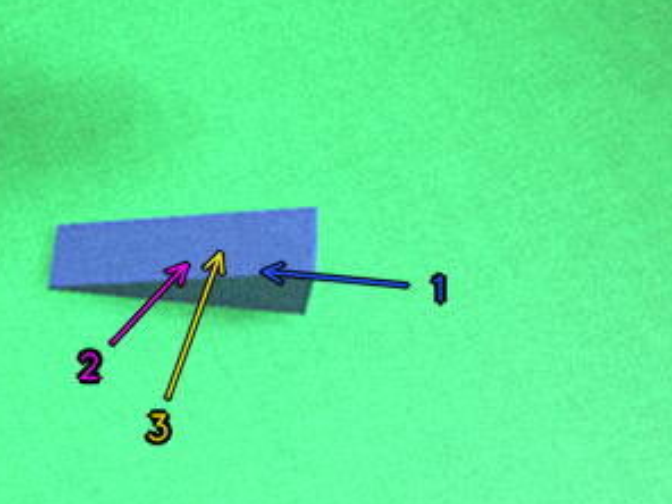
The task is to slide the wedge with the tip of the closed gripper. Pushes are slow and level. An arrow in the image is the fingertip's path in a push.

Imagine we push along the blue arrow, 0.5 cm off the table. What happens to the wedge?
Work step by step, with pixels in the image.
The push goes from [406, 285] to [263, 271].
In the image, it goes mostly left.
The center of mass is at [216, 259]. Projected to the push's height, it's at [215, 267].
The push's line passes through the center of mass.
Pushing left, through the center of mass, slides it with almost no turn.
Answer: It slides along with almost no turn.
